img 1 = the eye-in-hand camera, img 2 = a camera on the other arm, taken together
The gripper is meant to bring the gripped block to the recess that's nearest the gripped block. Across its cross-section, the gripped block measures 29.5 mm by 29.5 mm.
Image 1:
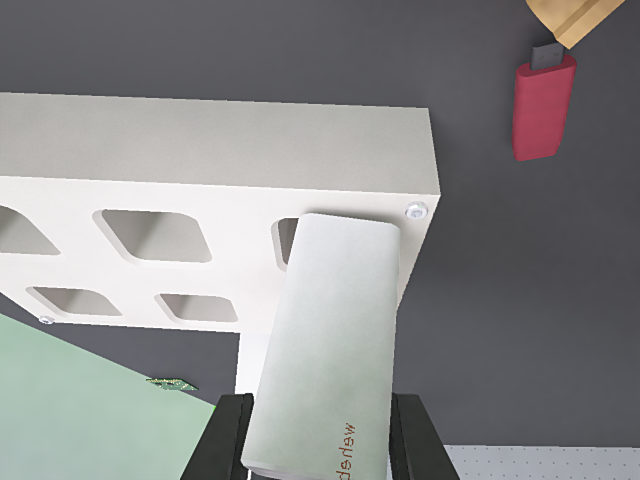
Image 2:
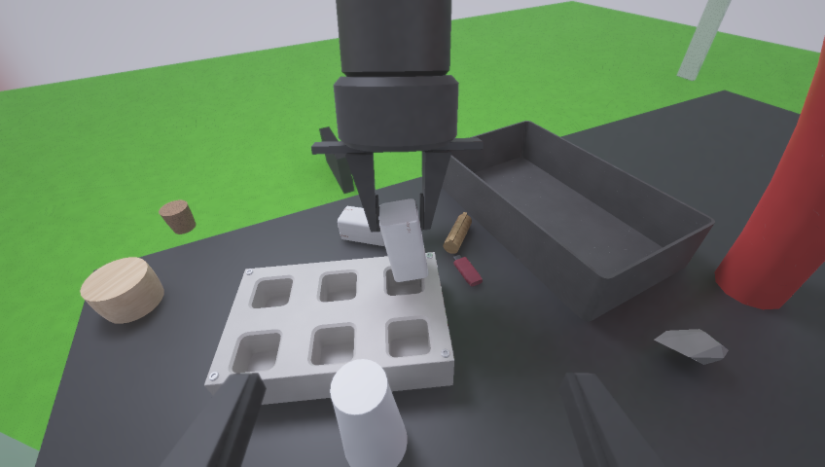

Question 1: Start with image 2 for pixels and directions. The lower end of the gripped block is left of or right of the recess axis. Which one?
right

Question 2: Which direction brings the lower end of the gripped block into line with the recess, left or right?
left

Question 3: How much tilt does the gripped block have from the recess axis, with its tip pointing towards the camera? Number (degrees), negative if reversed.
0

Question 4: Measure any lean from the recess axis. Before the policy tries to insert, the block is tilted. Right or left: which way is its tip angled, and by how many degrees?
Right, 6 degrees

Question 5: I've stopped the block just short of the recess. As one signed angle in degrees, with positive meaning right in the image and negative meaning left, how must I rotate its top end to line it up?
6°

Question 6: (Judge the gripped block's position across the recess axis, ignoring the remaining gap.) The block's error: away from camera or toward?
Away from the camera.
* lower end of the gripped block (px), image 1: (347, 245)
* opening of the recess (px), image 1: (325, 251)
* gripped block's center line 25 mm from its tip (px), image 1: (336, 320)
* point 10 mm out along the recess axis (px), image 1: (324, 277)
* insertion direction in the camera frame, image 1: [0.06, -0.83, 0.56]
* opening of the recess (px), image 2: (403, 279)
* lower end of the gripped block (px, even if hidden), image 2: (410, 267)
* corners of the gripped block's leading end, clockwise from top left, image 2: (394, 259), (424, 254), (428, 277), (395, 282)
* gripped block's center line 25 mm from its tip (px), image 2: (406, 247)
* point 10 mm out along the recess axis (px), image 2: (403, 271)
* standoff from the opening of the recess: 3.4 mm
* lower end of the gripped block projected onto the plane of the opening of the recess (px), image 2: (410, 270)
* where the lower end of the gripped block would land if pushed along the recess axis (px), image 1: (347, 236)
